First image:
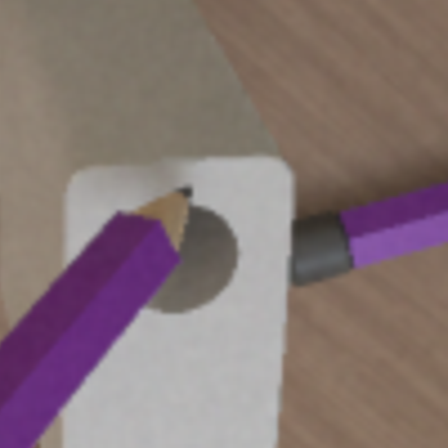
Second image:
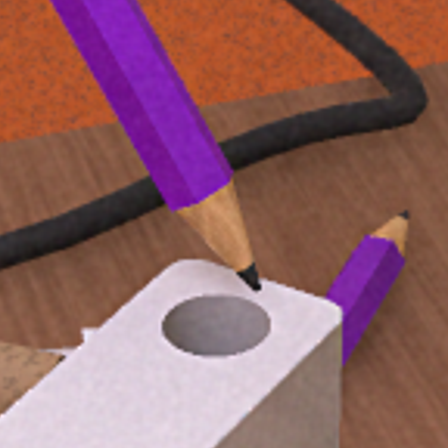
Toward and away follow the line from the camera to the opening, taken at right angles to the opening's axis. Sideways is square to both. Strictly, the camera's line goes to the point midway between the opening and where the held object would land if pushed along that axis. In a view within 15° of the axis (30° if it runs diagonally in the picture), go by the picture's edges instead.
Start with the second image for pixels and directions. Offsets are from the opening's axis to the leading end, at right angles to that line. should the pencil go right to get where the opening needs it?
no
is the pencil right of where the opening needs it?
yes
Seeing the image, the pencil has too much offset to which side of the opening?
The right
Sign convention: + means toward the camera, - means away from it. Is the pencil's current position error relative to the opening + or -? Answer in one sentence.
The error is -.
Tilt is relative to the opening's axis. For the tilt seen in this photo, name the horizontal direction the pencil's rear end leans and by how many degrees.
Left, 27.6°
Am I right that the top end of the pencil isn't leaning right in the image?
Yes
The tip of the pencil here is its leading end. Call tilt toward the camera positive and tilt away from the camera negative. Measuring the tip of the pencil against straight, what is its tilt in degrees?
+16.9°
